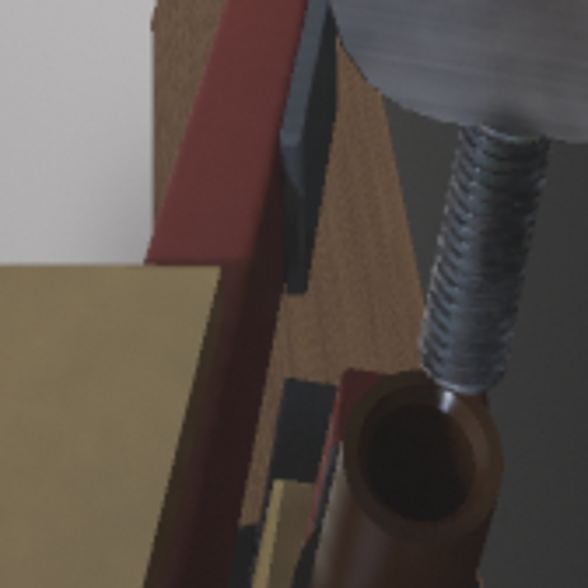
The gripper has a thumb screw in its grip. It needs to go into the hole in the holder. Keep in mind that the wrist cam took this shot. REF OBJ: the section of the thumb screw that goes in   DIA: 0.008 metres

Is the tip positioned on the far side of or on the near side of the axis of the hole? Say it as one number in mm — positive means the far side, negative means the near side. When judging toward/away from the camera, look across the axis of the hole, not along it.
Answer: 7.1

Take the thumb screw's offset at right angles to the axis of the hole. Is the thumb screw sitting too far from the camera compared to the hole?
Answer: Yes

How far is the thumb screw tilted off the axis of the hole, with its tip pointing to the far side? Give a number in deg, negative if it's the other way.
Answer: -12

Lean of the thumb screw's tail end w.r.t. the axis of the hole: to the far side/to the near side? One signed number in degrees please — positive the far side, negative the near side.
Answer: 12
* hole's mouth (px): (423, 451)
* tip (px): (461, 358)
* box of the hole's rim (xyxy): [368, 395, 477, 513]
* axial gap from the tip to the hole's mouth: 1.6 mm
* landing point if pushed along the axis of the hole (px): (457, 373)
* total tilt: 12°
